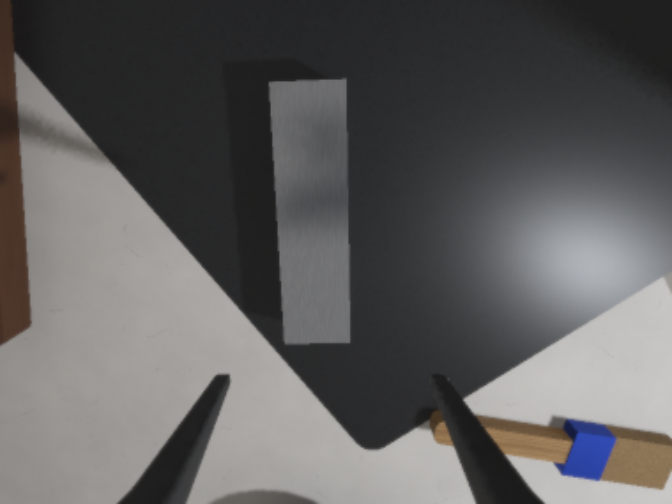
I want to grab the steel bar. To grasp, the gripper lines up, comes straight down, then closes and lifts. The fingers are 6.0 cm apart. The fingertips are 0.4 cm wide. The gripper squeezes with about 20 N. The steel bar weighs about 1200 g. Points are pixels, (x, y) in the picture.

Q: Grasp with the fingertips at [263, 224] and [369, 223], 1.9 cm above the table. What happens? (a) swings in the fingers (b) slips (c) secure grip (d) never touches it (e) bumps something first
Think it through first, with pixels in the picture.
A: Way in: clear.
The fingers overlap it by 0.9 cm from their tips.
Width at the pads: 3.8 cm
Once gripped, the pads press on it head-on.
Weight: about 1200 g
Center of mass: [313, 217], 0.3 cm horizontally from the middle of where it's gripped
The pads can hold that.
Answer: c
